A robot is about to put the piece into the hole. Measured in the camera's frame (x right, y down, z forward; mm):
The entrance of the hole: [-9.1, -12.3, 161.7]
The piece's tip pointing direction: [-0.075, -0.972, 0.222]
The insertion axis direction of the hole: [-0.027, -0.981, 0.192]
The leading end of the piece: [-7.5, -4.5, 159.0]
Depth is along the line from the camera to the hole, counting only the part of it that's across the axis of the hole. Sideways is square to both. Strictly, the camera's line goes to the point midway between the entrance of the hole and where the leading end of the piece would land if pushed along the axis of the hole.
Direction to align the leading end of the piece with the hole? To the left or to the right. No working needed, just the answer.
left
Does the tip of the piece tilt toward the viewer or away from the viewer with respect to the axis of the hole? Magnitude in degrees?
away, 2 degrees
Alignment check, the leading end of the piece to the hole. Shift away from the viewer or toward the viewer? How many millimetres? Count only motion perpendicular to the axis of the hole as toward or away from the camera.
away, 1.2 mm
